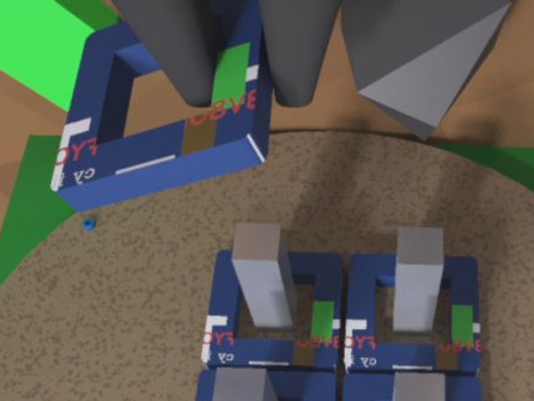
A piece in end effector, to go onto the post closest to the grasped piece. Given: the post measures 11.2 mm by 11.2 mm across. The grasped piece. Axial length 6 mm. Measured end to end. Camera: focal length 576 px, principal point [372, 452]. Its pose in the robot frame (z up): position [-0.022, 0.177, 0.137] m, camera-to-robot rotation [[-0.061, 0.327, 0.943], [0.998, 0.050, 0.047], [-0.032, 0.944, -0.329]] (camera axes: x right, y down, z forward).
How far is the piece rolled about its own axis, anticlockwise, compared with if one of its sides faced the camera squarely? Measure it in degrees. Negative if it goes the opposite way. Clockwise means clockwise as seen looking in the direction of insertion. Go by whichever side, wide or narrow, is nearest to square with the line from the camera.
-31
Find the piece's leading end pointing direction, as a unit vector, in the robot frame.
[0.94, 0.35, -0.01]
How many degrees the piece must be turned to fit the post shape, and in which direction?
2° clockwise
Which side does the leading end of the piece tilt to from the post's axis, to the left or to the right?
right
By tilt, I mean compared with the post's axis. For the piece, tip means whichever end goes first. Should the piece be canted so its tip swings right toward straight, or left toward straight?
Left
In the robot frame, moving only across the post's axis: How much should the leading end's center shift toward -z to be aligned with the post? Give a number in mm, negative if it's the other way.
3.0
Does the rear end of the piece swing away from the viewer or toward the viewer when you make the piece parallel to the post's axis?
toward
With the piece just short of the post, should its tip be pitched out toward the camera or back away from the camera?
Back away from the camera
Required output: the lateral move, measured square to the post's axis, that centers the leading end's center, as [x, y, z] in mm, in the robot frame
[-0.4, 6.4, -3.0]
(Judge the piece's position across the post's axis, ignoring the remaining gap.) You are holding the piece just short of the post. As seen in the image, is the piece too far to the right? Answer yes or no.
No
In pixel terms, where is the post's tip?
[256, 241]
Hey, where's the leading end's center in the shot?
[178, 106]
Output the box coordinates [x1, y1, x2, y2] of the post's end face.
[231, 222, 281, 260]
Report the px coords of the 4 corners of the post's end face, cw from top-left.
[236, 222], [281, 223], [277, 260], [231, 259]
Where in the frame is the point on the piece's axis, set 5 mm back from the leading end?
[161, 82]
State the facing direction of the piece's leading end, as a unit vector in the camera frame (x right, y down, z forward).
[0.29, 0.32, 0.90]
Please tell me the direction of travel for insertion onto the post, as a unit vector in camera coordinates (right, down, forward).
[0.00, 0.33, 0.94]
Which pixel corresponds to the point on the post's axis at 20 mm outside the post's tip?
[239, 178]
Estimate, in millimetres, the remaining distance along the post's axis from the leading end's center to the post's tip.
39.7 mm
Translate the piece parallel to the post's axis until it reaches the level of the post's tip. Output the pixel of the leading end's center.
[229, 250]
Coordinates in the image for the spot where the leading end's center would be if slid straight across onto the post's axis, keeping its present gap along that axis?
[215, 95]
